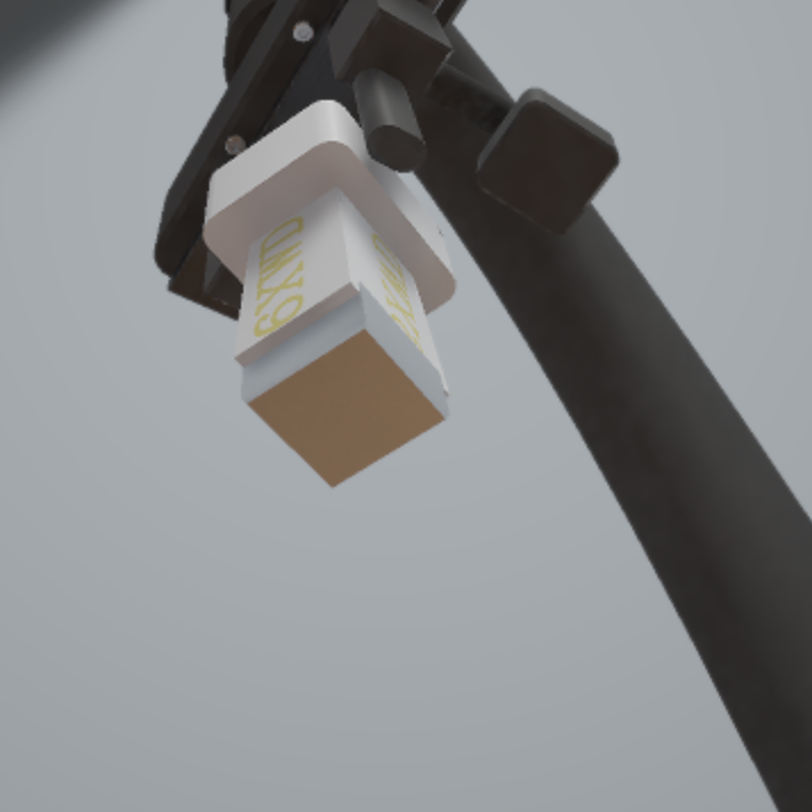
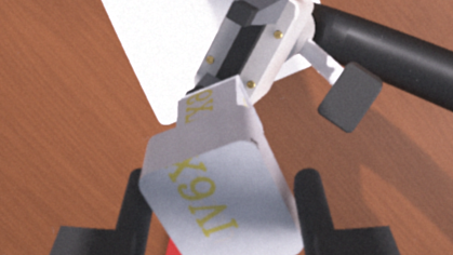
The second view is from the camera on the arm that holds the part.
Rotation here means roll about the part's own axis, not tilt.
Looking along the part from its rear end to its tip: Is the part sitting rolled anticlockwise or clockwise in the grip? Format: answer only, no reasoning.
Anticlockwise

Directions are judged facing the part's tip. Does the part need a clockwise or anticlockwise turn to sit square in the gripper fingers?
Anticlockwise
